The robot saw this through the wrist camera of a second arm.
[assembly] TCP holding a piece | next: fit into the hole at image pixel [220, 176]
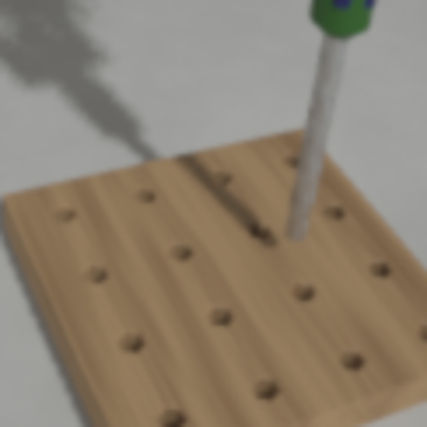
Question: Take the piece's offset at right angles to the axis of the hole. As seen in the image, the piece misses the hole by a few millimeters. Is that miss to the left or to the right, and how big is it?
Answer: To the right, 24 mm

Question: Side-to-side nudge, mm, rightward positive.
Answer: -24 mm

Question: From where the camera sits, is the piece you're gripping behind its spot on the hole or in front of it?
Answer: In front
